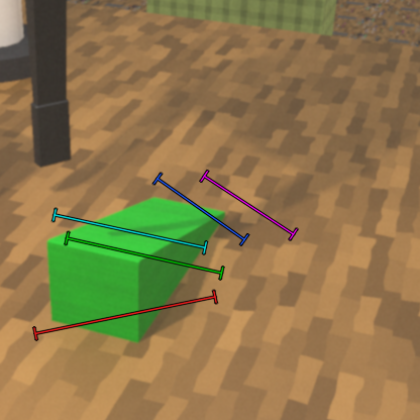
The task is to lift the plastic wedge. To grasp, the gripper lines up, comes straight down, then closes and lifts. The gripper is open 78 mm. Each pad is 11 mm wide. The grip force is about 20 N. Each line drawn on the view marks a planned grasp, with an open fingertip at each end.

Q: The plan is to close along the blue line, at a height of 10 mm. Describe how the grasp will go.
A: It slips out as the fingers close.
